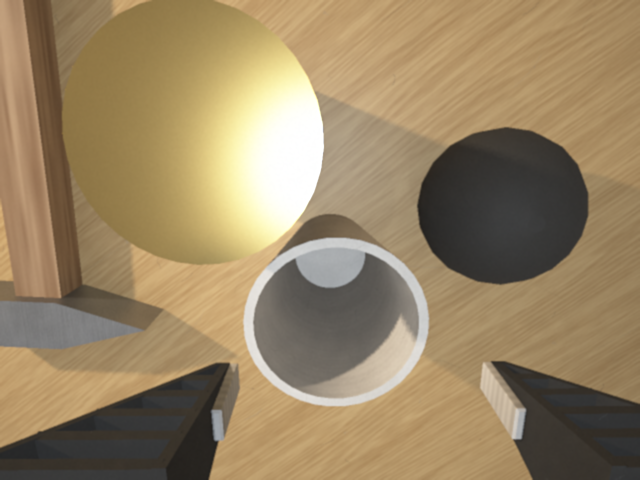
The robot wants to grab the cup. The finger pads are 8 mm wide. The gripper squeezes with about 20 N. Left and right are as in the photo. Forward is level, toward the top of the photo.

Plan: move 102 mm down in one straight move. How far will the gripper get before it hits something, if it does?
About 42 mm
